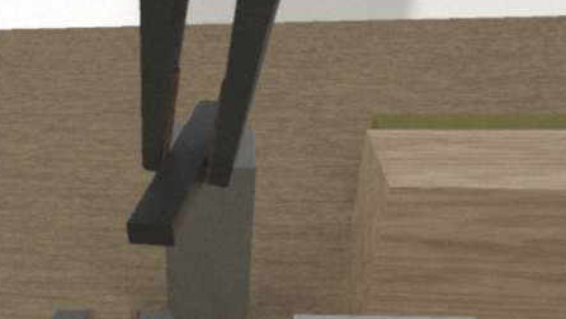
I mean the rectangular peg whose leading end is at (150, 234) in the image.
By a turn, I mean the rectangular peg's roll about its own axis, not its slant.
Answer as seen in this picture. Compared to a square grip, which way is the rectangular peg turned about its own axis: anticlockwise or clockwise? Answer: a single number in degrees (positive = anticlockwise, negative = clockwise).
12
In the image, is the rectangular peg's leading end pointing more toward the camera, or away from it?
toward
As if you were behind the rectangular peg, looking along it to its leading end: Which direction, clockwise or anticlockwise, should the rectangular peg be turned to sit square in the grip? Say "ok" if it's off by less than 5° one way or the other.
anticlockwise
